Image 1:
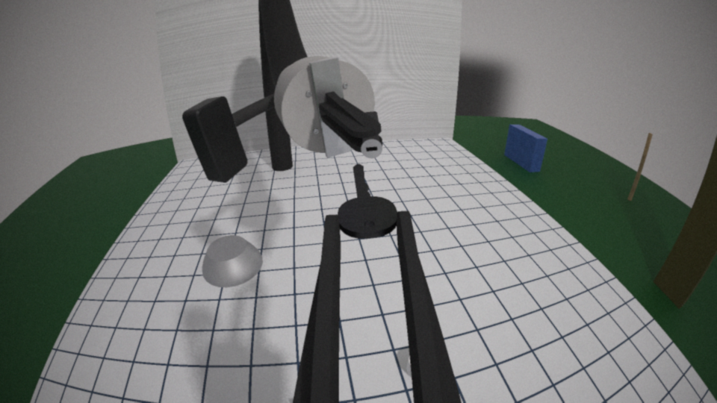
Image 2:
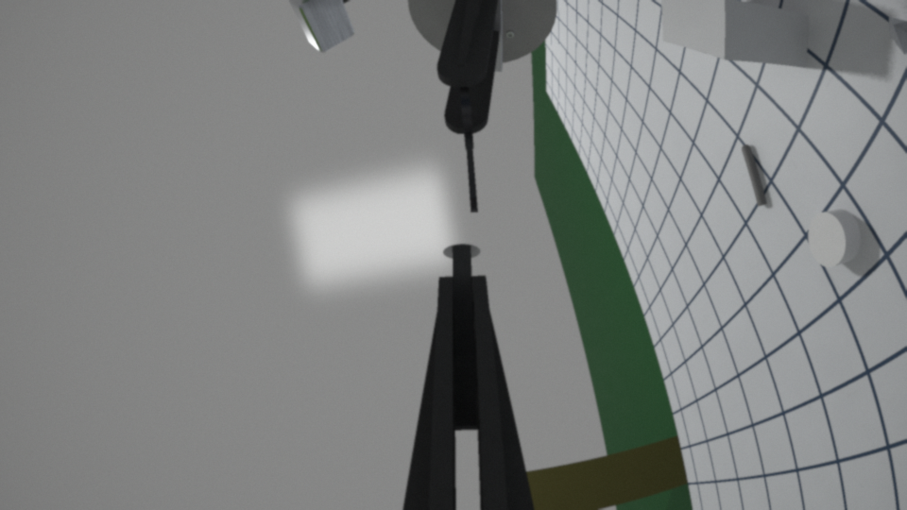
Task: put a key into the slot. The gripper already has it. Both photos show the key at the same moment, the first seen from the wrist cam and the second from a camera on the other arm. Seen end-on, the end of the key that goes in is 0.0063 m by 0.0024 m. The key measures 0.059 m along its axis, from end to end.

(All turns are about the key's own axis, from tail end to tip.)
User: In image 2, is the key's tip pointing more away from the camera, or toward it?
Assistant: toward
